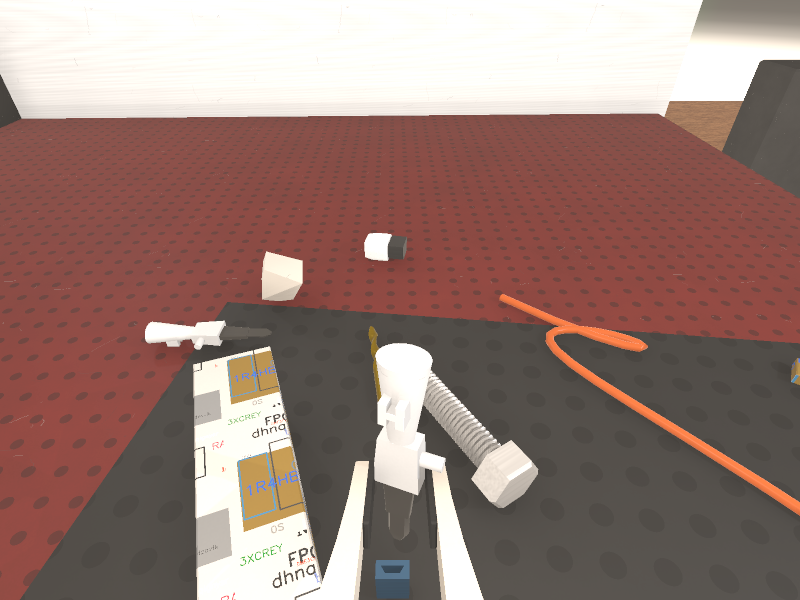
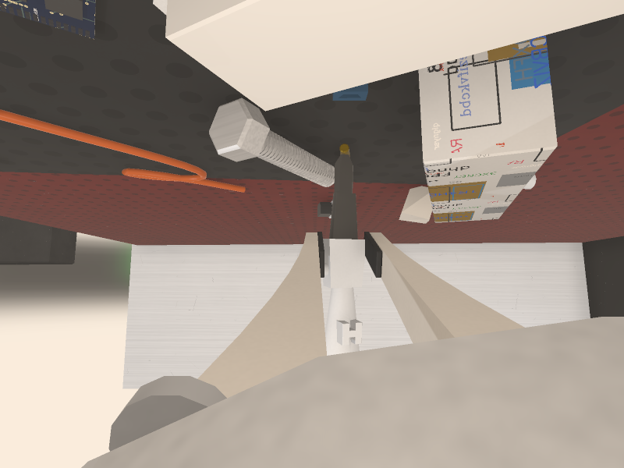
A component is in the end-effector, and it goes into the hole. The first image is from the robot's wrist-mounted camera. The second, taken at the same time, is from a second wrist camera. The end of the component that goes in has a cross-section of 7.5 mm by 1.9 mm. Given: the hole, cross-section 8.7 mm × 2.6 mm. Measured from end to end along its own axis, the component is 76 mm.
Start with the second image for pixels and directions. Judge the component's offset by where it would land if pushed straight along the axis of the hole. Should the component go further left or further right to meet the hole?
right
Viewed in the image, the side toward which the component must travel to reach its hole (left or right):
Right
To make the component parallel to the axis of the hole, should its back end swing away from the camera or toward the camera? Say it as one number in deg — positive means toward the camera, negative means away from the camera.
7
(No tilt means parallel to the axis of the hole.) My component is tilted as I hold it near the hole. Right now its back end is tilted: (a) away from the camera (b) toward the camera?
a
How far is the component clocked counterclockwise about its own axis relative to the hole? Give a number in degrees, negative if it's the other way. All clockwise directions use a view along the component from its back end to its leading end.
-21
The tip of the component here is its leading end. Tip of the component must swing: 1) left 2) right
1
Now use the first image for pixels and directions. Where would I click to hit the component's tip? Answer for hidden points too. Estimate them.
x=397, y=538
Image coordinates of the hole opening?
x=392, y=569
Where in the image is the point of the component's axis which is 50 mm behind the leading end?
x=401, y=431
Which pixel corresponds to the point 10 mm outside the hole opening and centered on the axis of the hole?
x=392, y=556
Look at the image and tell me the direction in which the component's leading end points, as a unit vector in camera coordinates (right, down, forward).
[-0.02, 0.87, 0.49]
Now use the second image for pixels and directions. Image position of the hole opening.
x=350, y=96
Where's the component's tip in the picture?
x=345, y=154
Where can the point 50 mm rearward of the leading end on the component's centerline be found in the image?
x=342, y=291
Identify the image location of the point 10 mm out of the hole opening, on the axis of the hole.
x=350, y=121
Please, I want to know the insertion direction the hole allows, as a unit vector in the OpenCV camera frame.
[-0.01, -0.99, 0.14]
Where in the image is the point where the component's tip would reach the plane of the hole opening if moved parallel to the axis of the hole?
x=344, y=97
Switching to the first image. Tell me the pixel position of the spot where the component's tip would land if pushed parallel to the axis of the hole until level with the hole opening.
x=397, y=567
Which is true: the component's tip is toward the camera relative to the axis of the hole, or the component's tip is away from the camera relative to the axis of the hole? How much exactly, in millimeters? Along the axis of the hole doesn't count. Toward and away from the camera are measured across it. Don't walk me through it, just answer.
away, 1 mm
